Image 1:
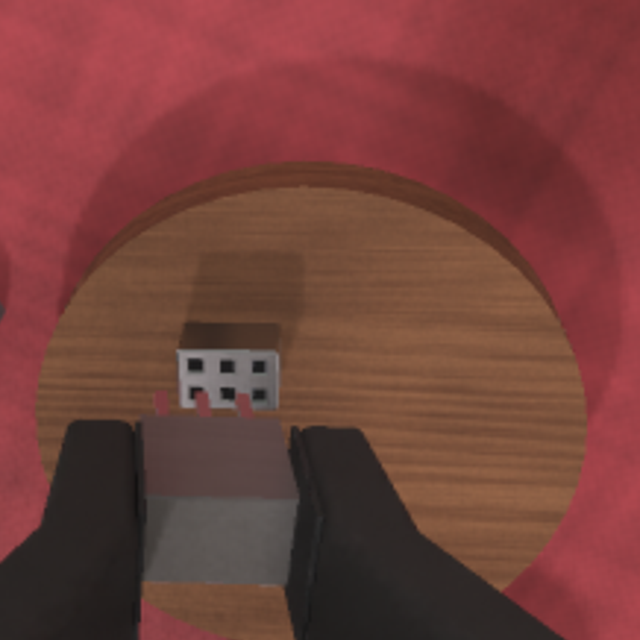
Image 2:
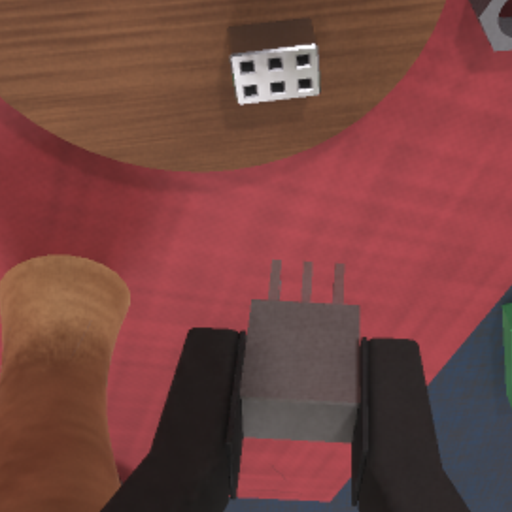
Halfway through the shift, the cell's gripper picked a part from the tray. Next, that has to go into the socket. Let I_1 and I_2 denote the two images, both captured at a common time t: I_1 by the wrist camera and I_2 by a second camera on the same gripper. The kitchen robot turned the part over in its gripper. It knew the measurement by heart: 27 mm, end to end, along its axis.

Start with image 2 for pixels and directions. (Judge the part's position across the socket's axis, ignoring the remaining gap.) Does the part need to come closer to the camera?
Yes.
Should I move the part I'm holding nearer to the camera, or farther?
I should move it nearer.
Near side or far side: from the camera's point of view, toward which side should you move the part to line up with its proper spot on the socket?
Near side
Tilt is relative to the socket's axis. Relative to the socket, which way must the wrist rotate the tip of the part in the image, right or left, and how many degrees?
Left, 10 degrees
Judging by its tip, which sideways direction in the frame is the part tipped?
Right
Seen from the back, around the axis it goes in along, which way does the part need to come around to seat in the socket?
Counterclockwise
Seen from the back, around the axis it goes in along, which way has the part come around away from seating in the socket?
Clockwise
